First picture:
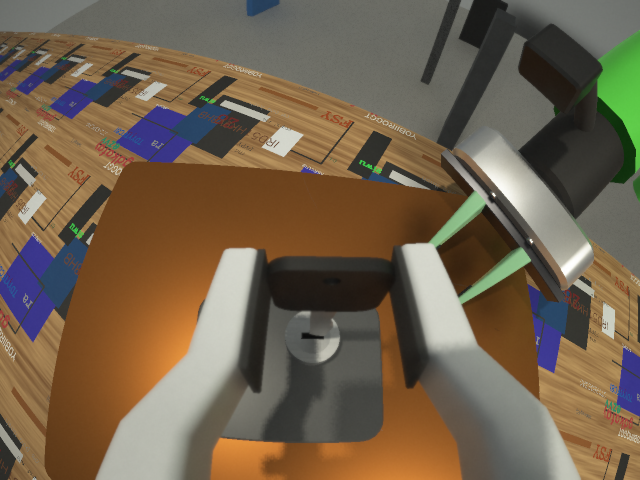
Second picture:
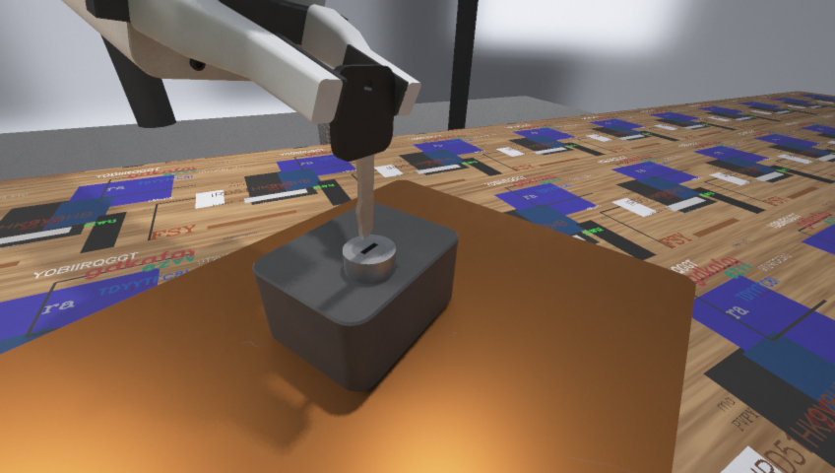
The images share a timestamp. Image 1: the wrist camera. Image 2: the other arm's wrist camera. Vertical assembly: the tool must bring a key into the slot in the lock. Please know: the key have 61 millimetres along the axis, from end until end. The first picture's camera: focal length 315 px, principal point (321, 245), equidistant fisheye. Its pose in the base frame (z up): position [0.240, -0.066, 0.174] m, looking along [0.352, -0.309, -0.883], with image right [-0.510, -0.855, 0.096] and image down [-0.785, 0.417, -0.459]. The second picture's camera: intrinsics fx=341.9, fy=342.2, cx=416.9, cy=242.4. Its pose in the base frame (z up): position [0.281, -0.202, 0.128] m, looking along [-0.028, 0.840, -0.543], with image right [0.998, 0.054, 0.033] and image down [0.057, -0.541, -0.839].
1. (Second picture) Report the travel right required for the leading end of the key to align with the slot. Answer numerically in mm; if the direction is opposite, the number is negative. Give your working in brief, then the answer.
Lower end at (364, 237), slot at (369, 248)
Gap along the axis ≈ 6.7 mm
Pushed straight in, it lands at (364, 251)
Its miss has a component of 4.7 px left
Scale that way ≈ 2.46 px/mm
Offset = 4.7 / 2.46 = 1.9 mm
Answer: 1.9

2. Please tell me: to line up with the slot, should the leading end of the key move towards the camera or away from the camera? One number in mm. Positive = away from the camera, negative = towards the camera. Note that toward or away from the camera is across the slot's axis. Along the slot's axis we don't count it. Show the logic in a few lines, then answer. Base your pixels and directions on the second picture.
Lower end at (364, 237), slot at (369, 248)
Gap along the axis ≈ 6.7 mm
Pushed straight in, it lands at (364, 251)
Its miss has a component of 2.5 px towards the camera
Scale that way ≈ 1.36 px/mm
Offset = 2.5 / 1.36 = 1.8 mm
Answer: 1.8

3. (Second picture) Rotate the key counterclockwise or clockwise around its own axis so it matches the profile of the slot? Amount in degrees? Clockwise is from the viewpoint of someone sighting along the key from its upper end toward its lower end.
0°

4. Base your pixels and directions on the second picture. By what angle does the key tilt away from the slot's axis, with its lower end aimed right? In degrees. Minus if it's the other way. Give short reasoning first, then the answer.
Lower end at (364, 237)
50 mm back along its center line: (364, 104)
If it were straight, that would be at (355, 104)
The difference has a component of 8.5 px right
At about 3.15 px/mm, that's 8.5 / 3.15 = 2.7 mm
Its upper end leans asin(2.7 / 50) = 3° that way, so its lower end points left
Answer: -3
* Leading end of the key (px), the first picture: (320, 333)
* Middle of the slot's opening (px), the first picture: (312, 335)
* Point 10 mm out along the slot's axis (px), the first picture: (314, 330)
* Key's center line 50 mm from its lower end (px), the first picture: (329, 284)
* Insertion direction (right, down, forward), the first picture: [-0.10, 0.46, 0.88]
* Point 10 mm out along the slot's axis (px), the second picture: (368, 227)
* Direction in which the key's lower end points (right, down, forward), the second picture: [-0.08, 0.85, 0.52]
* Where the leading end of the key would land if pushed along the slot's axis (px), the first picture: (319, 336)

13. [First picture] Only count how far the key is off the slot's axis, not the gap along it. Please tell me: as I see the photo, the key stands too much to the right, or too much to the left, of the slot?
Too much to the right

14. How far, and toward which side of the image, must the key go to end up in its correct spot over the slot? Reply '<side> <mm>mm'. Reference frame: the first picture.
left 2.7mm
